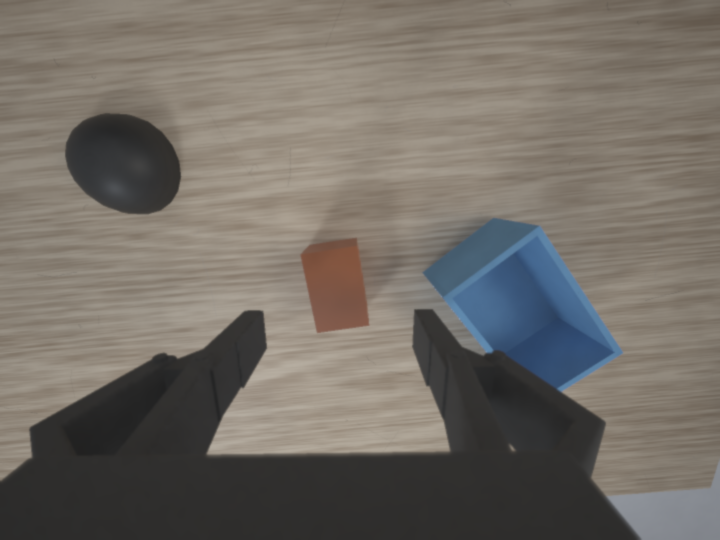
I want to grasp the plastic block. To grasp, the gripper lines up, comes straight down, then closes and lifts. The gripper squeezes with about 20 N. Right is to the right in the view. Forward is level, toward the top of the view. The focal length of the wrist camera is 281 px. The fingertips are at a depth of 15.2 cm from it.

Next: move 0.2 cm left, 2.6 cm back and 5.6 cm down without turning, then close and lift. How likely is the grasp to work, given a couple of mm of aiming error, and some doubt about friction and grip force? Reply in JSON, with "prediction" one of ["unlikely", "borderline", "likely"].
{"prediction": "likely"}

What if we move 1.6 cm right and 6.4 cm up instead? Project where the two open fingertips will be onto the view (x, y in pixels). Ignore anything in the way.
(252, 421) and (499, 419)

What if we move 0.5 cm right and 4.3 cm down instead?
(292, 300) and (408, 299)
